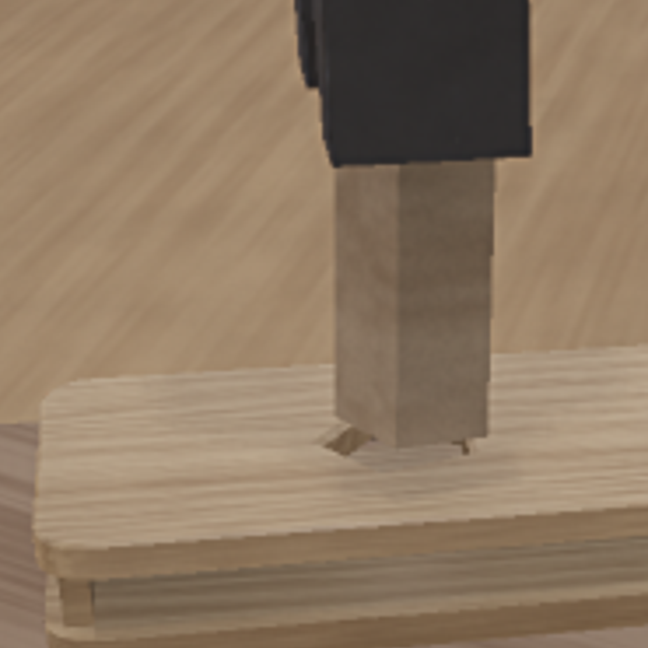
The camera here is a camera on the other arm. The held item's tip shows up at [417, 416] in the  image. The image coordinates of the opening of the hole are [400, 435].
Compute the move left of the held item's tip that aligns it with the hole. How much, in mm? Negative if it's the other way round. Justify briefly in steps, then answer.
Tip at [417, 416], hole at [400, 435]
Gap along the axis ≈ 7.3 mm
Pushed straight in, it lands at [420, 478]
Its miss has a component of 17.7 px right
Scale that way ≈ 9.32 px/mm
Offset = 17.7 / 9.32 = 1.9 mm
=> 1.9
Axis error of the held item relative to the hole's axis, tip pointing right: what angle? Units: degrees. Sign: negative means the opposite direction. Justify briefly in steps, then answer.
Tip at [417, 416]
20 mm back along its center line: [420, 237]
If it were straight, that would be at [409, 236]
The difference has a component of 10.7 px right
At about 9.99 px/mm, that's 10.7 / 9.99 = 1.1 mm
Its top leans asin(1.1 / 20) = 3° that way, so its tip points left
=> -3
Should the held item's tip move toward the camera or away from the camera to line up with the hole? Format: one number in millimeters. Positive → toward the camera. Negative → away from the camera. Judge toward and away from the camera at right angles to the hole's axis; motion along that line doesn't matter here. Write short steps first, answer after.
Tip at [417, 416], hole at [400, 435]
Gap along the axis ≈ 7.3 mm
Pushed straight in, it lands at [420, 478]
Its miss has a component of 43.8 px toward the camera
Scale that way ≈ 3.89 px/mm
Offset = 43.8 / 3.89 = 11.3 mm
=> -11.3
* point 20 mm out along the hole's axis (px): [392, 265]
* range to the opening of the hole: 27.0 cm
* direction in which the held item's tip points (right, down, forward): [-0.10, 0.88, 0.47]
